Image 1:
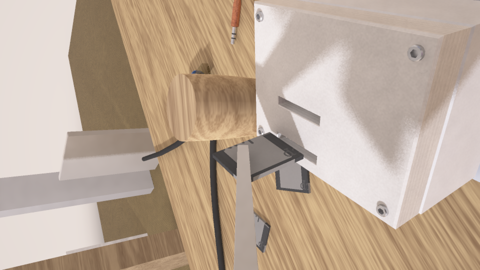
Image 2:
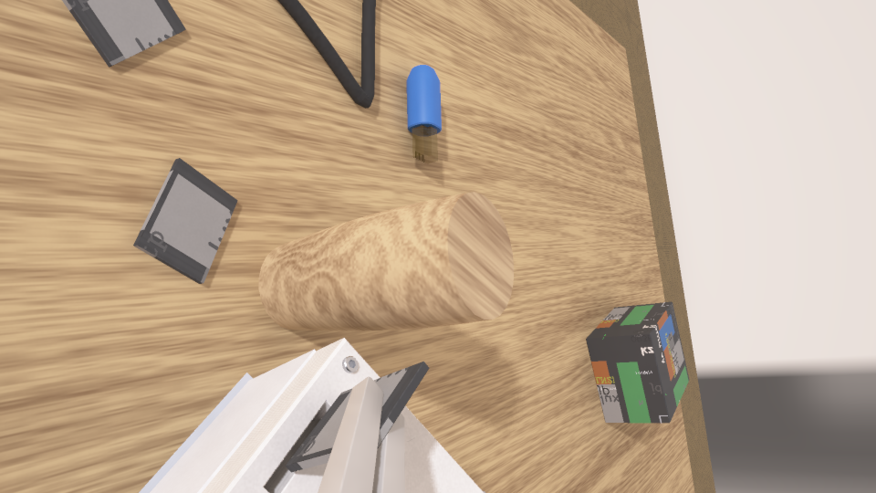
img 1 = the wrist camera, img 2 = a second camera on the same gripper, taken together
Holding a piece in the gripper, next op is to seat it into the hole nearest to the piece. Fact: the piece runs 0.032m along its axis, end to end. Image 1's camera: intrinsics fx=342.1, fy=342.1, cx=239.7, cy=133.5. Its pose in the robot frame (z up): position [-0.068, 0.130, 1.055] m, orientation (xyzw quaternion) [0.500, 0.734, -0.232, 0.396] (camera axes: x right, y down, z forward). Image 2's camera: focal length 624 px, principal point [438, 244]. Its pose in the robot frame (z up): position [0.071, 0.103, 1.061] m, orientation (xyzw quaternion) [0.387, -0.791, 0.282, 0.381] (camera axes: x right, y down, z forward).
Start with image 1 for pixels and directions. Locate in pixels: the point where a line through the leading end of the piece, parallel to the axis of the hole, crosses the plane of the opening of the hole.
[288, 143]
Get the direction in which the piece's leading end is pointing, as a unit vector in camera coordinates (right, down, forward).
[0.83, -0.30, 0.46]
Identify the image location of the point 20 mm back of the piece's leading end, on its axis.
[250, 159]
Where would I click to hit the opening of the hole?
[295, 147]
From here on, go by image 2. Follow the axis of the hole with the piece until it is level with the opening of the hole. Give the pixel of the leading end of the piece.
[313, 431]
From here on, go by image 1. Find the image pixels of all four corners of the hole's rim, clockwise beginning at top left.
[277, 132], [316, 156], [315, 164], [277, 139]
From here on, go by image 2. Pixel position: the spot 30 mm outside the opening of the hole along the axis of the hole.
[381, 423]
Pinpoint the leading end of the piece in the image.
[317, 430]
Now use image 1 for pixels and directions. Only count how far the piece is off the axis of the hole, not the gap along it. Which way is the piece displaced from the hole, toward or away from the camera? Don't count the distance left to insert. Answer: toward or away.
away
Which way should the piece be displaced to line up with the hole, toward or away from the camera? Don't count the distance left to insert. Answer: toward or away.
toward
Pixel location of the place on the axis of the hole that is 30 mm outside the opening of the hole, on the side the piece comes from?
[240, 170]
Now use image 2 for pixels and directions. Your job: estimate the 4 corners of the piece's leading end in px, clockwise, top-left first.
[341, 392], [346, 398], [290, 472], [284, 466]
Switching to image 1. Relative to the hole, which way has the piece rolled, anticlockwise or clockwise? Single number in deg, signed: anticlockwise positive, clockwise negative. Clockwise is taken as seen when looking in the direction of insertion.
-2
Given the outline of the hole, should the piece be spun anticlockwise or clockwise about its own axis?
anticlockwise
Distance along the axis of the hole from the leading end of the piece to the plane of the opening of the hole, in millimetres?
1.6 mm
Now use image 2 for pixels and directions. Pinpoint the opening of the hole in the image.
[303, 447]
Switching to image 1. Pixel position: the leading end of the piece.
[286, 144]
